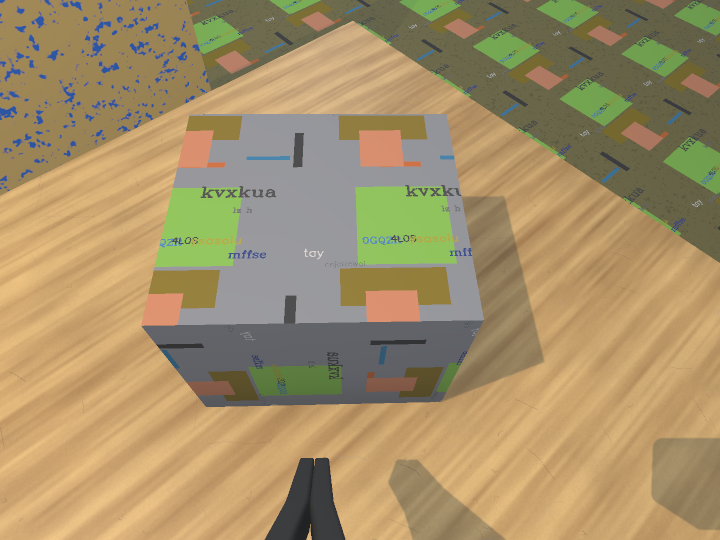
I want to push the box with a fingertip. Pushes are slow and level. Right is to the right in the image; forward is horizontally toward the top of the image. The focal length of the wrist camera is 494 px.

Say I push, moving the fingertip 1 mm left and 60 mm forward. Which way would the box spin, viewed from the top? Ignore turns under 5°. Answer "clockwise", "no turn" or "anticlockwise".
no turn

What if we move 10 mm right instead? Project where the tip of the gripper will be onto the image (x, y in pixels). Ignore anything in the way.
[347, 473]

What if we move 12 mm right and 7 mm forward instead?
[355, 451]
